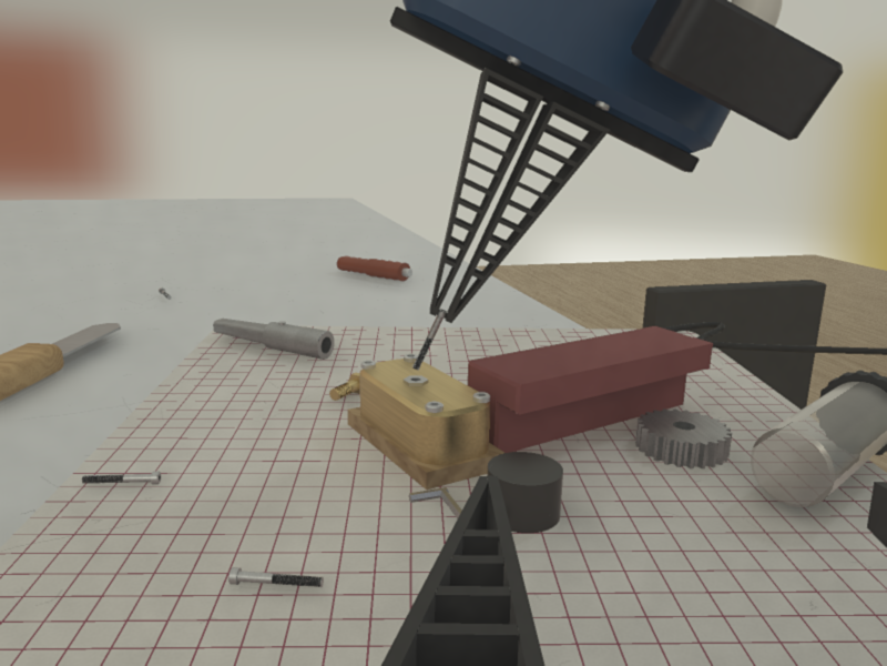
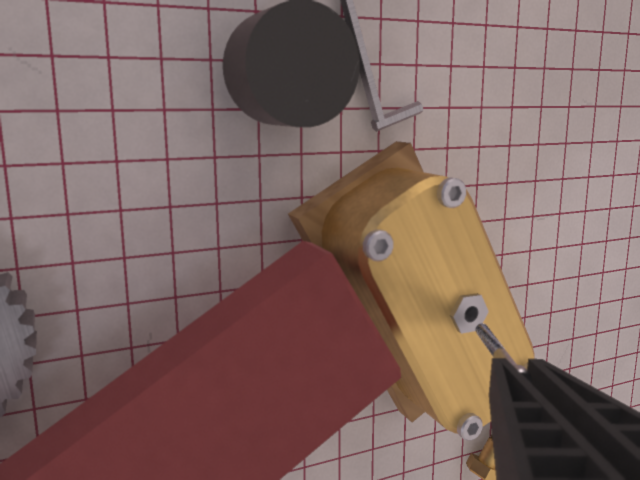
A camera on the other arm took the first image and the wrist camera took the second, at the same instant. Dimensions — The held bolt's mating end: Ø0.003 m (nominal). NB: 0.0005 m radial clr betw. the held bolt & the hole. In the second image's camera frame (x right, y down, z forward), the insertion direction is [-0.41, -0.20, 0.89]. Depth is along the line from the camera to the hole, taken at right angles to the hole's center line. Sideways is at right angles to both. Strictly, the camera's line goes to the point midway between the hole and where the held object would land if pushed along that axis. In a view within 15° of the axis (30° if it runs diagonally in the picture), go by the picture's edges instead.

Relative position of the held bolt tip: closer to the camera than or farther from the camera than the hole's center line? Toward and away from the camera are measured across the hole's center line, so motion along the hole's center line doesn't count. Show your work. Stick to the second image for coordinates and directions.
The second image: leading end at [481, 329], hole at [471, 314]
The first image: leading end at [415, 368], hole at [415, 379]
Let g be the gap along the axis, d the offset away from the second image's camera, and s the offset downward in the second image
s ≈ 2.0 mm
In the second image it looks 3.5 mm out along the axis: 0.68 g + 0.73 d - 0.01 s = 3.5
In the first image it looks -0.2 mm across the axis (right is positive): -0.87 d + 0.49 s = -0.2
Solving: g = 3.7 mm, d = 1.4 mm
So: Farther

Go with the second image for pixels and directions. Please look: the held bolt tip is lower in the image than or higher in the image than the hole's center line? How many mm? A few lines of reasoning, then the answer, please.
Leading end at [481, 329], hole at [471, 314]
Gap along the axis ≈ 3.7 mm
Pushed straight in, it lands at [471, 323]
Its miss has a component of 8.4 px down in the image
Scale that way ≈ 4.3 px/mm
Offset = 8.4 / 4.3 = 2.0 mm
So: 2.0 mm lower

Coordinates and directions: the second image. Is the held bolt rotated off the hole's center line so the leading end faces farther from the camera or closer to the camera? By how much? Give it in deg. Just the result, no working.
21 degrees farther

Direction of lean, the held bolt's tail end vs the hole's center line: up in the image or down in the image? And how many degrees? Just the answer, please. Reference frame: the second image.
11 degrees down
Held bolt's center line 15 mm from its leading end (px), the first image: [431, 336]
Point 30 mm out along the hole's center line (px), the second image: [572, 364]
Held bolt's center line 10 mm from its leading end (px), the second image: [494, 346]
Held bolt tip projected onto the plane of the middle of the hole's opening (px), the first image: [415, 377]

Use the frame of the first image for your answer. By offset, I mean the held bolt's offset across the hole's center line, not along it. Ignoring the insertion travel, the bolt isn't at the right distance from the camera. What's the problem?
It's too far from the camera.

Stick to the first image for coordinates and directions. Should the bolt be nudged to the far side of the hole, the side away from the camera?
No
